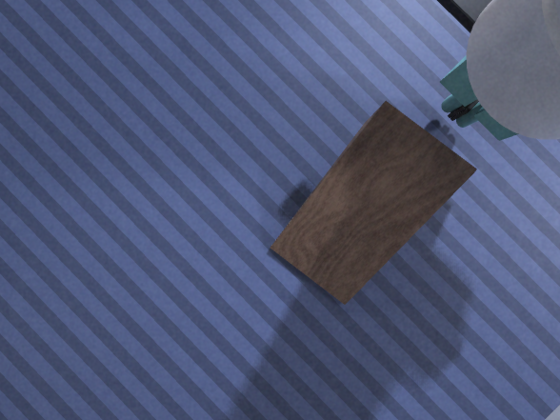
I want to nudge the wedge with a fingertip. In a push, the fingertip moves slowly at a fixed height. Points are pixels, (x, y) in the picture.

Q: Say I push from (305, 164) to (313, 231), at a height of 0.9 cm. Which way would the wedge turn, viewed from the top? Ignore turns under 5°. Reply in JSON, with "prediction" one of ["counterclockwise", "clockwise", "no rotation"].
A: {"prediction": "counterclockwise"}
